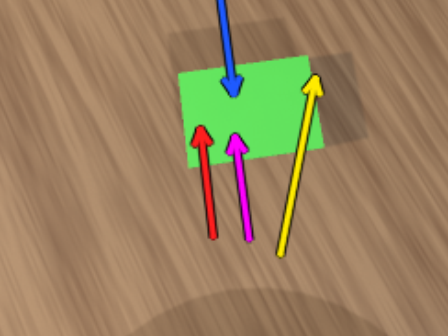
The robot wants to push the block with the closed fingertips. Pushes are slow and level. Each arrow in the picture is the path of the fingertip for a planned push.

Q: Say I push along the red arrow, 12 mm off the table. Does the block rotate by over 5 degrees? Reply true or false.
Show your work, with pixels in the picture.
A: The push goes from (213, 236) to (200, 129).
In the picture, it goes mostly up.
The center of mass is at (249, 112).
The push's line passes left of the center of mass.
Pushing up, left of the center of mass, turns it clockwise.
Answer: true
